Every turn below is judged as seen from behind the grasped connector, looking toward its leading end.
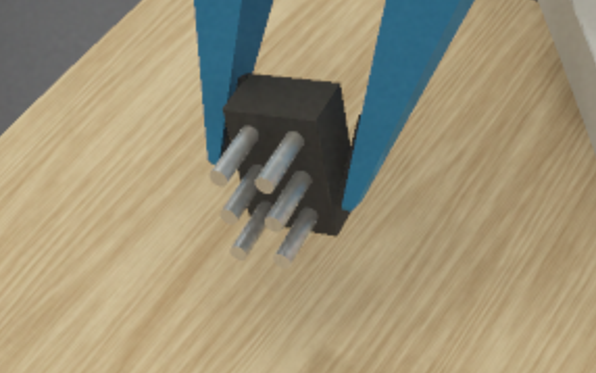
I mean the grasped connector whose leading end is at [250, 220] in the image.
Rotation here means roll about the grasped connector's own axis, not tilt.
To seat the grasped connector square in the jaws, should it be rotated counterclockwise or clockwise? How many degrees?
14° counterclockwise
